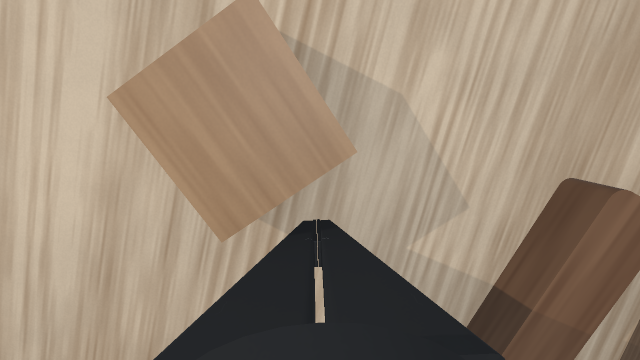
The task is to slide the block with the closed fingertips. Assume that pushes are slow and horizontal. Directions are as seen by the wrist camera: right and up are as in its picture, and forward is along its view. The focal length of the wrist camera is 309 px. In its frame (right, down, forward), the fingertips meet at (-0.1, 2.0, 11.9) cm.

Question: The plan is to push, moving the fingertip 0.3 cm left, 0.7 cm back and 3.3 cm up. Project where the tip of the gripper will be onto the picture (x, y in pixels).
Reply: (309, 142)

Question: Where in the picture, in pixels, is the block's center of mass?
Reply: (247, 124)

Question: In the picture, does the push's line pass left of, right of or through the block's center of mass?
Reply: Right of it

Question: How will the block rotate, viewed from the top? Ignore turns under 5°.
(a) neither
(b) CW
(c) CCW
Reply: c
